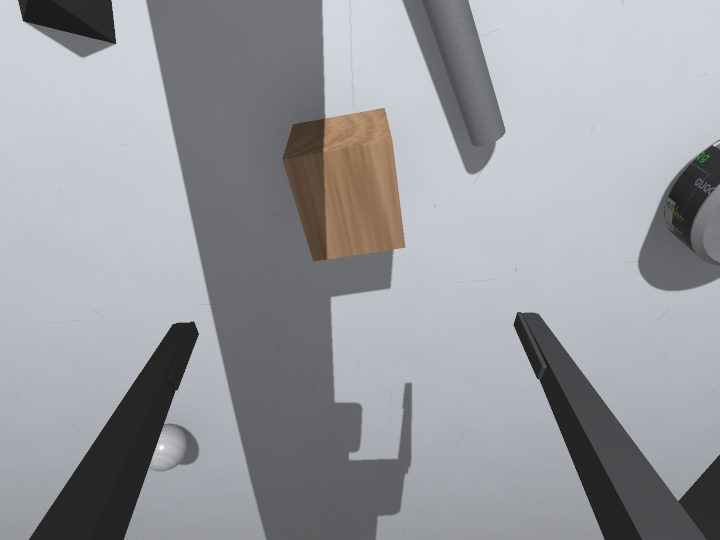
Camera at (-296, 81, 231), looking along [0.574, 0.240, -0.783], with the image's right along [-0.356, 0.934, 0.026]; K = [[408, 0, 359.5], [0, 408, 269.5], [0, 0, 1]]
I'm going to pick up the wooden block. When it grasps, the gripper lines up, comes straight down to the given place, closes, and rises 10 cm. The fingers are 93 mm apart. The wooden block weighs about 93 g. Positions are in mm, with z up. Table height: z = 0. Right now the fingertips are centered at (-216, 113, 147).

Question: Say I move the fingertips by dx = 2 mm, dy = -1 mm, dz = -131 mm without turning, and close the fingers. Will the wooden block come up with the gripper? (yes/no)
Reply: yes

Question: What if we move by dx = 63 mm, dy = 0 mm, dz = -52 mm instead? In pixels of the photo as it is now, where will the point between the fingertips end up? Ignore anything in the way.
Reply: (308, 331)

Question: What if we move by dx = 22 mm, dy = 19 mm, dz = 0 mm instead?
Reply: (386, 380)

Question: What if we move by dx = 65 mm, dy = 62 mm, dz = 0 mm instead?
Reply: (440, 459)

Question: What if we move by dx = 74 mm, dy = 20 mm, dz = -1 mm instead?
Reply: (339, 451)

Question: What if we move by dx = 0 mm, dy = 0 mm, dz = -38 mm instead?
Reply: (354, 248)

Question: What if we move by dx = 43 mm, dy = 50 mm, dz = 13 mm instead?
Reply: (444, 461)

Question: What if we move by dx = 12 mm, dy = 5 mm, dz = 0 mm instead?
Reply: (357, 351)

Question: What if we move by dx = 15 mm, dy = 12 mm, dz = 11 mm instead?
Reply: (376, 393)
